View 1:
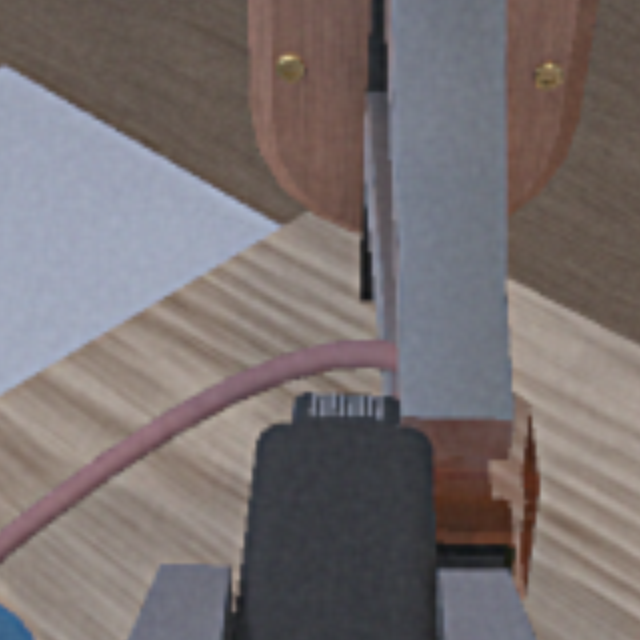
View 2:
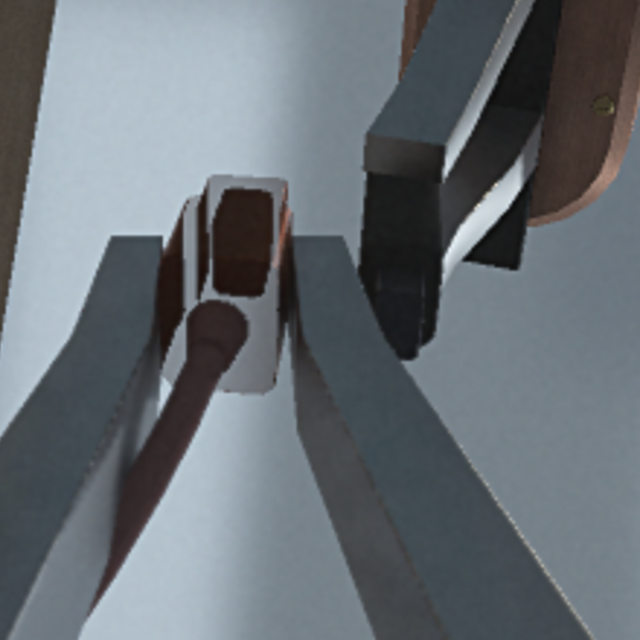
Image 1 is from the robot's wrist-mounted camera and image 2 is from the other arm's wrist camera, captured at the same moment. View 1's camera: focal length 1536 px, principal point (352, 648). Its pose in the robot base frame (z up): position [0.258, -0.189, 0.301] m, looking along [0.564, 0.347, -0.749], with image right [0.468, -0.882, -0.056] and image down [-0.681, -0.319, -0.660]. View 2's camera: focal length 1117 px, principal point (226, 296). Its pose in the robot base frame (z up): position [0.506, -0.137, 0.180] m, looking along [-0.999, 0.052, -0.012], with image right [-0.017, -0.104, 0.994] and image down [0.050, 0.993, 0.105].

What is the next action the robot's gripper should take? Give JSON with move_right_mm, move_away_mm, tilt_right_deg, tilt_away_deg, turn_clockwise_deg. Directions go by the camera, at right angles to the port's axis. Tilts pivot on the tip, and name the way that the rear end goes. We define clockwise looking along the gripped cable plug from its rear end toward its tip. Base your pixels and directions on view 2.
{"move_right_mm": -21.0, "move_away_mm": -11.6, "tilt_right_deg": 0, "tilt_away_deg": -1, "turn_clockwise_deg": 0}

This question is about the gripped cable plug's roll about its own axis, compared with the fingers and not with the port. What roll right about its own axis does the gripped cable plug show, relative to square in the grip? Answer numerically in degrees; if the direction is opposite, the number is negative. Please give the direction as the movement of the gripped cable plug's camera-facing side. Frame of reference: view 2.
0.0
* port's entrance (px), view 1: (464, 566)
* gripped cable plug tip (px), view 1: (346, 419)
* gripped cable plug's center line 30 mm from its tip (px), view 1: (336, 624)
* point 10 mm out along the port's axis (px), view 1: (469, 628)
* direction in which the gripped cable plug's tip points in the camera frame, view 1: [0.03, -0.70, 0.72]
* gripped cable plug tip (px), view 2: (397, 326)
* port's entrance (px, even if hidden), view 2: (247, 227)
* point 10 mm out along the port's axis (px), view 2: (257, 194)
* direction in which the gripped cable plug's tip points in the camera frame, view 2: [-0.14, 0.48, -0.87]
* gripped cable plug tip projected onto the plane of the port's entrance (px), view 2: (397, 330)
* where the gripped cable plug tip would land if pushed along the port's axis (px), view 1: (346, 413)

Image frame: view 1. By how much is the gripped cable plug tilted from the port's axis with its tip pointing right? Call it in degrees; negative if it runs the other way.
1.5
